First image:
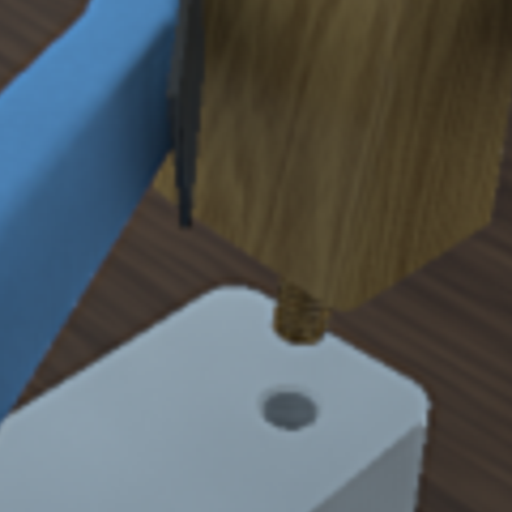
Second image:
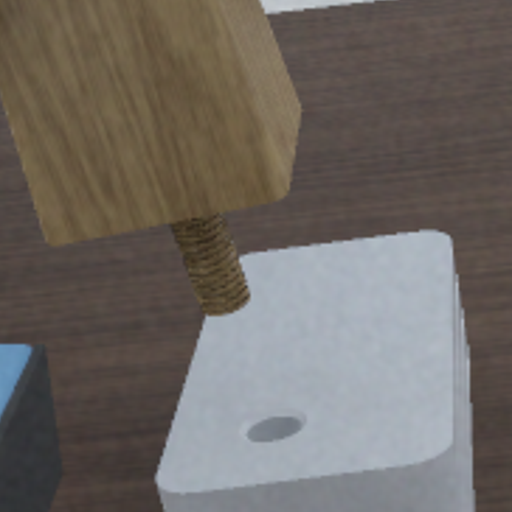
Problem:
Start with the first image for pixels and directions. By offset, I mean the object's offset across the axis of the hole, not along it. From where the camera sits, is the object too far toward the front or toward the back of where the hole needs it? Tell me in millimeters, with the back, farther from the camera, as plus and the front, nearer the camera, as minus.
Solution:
-4 mm
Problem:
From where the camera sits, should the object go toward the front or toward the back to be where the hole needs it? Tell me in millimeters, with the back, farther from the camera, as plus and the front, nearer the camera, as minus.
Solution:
+4 mm
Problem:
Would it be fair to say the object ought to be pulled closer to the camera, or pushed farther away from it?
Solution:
pushed
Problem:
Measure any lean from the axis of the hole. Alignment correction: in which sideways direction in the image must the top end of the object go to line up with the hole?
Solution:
Left
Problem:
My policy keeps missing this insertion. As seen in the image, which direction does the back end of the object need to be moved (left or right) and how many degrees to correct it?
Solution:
Left, 6.2 degrees
